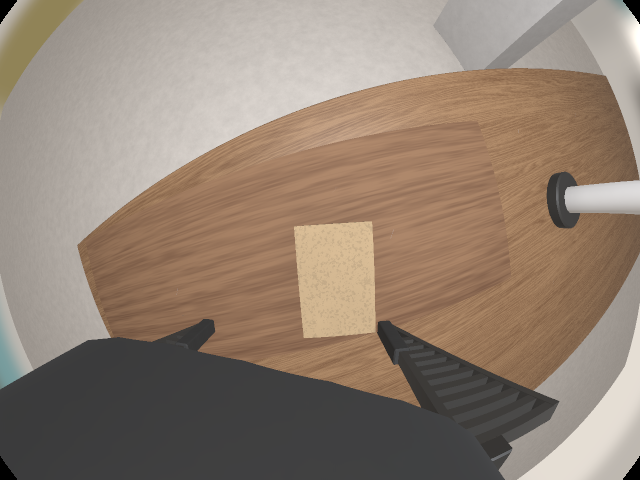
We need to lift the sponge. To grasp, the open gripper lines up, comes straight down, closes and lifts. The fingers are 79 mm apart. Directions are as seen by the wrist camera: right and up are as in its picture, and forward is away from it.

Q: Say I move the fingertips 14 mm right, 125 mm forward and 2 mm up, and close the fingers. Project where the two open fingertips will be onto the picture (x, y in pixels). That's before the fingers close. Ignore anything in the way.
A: (280, 281) and (361, 280)

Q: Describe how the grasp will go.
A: A finger hits the sponge on the way in.
